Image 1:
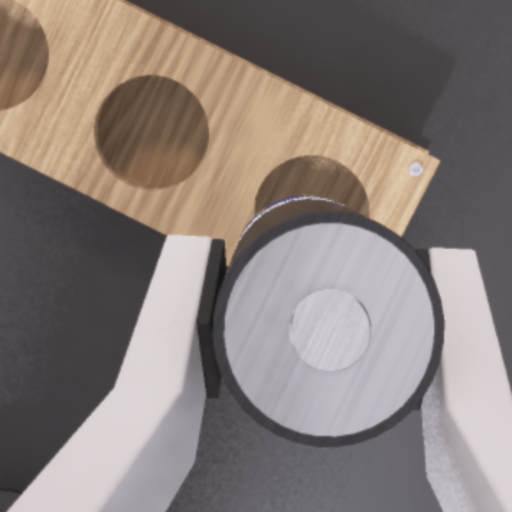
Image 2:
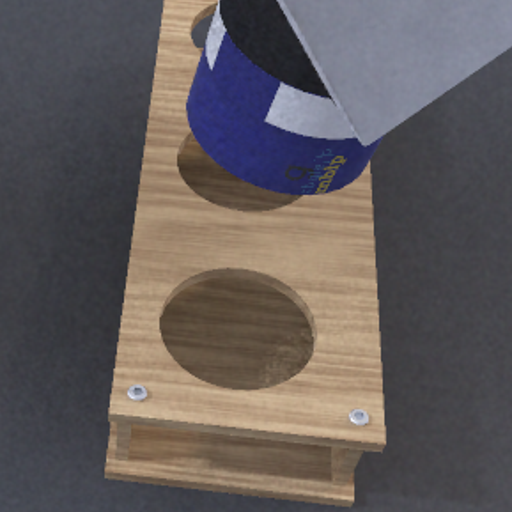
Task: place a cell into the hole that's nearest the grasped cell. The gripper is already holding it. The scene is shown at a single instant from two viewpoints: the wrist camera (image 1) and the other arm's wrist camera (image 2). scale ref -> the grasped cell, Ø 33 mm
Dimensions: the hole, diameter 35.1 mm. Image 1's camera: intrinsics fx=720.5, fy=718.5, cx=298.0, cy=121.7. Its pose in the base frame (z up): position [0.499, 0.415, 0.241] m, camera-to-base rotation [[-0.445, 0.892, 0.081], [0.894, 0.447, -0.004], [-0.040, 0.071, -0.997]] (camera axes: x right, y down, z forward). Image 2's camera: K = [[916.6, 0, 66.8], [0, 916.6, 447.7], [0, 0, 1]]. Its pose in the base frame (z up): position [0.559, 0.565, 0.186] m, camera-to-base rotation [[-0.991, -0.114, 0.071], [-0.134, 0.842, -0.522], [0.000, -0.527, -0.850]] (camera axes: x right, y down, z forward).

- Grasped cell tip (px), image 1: [305, 268]
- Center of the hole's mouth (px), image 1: [311, 212]
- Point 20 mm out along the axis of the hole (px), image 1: [309, 227]
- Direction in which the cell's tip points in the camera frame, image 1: [-0.05, 0.06, 1.00]
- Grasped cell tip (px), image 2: [278, 126]
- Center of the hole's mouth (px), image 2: [237, 326]
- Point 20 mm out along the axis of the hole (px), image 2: [253, 263]
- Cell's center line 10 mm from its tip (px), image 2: [299, 77]
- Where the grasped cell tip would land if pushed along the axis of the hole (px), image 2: [230, 328]
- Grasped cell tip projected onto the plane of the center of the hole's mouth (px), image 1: [311, 218]
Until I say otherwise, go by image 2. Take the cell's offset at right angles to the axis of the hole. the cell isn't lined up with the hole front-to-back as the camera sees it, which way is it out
forward, toward the camera
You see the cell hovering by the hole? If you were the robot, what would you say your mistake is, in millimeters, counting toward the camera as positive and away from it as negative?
+0.9 mm
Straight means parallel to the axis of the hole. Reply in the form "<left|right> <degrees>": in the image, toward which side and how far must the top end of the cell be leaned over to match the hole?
left 9
